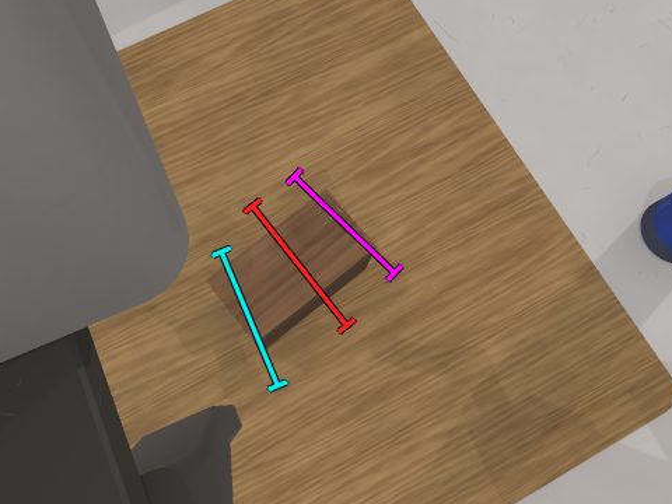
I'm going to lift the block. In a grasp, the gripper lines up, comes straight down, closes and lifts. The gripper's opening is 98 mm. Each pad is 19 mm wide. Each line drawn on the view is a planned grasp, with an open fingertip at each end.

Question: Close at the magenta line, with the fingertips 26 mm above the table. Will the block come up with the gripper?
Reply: Yes.
